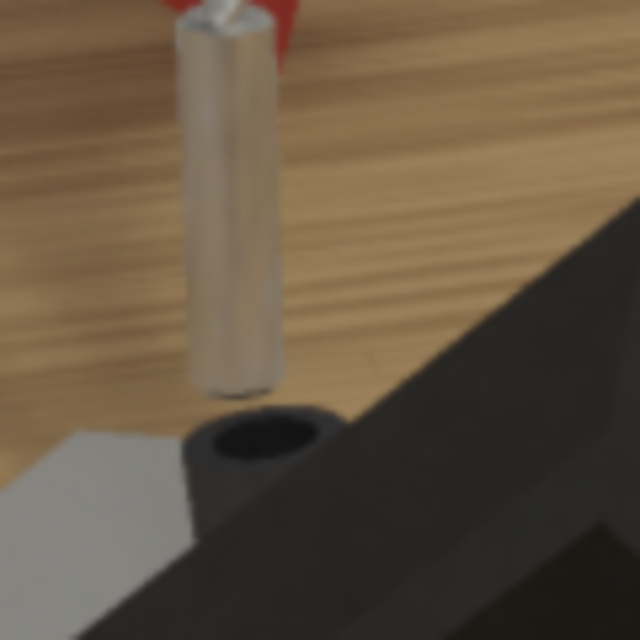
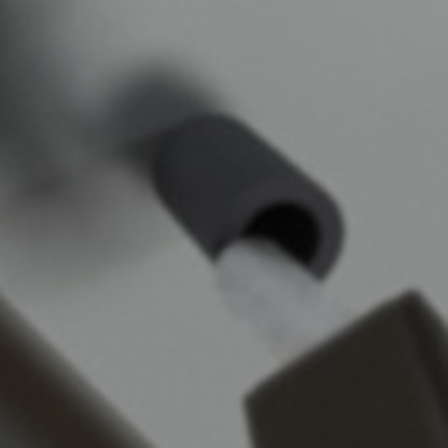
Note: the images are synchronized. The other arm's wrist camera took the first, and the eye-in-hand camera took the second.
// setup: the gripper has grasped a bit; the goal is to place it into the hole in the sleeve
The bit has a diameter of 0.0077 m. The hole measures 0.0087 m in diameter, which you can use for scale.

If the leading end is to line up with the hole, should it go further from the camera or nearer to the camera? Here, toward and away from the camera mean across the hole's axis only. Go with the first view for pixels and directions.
Nearer

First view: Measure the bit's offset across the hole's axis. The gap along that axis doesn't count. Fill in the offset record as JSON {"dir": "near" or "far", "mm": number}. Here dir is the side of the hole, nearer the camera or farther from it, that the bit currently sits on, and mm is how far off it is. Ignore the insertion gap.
{"dir": "far", "mm": 4.5}

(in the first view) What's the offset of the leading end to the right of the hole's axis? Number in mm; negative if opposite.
-1.7

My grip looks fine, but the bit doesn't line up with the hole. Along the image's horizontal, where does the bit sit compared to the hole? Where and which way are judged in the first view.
To the left of it.

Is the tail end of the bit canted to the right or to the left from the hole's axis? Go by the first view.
Right

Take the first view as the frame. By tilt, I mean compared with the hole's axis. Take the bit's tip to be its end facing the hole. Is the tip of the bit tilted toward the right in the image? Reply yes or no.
no
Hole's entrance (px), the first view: (265, 438)
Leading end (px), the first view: (237, 386)
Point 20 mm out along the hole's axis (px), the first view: (233, 207)
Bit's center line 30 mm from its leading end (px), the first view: (226, 31)
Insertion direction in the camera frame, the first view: [0.06, 0.92, 0.38]
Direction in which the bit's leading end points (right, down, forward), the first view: [-0.03, 0.94, 0.33]
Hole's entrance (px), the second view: (280, 240)
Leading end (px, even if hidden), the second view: (248, 274)
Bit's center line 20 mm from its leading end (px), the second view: (310, 333)
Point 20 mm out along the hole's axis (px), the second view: (354, 313)
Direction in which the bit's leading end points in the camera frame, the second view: [-0.12, -0.26, 0.96]
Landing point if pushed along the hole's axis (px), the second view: (239, 264)
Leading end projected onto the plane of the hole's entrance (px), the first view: (242, 420)
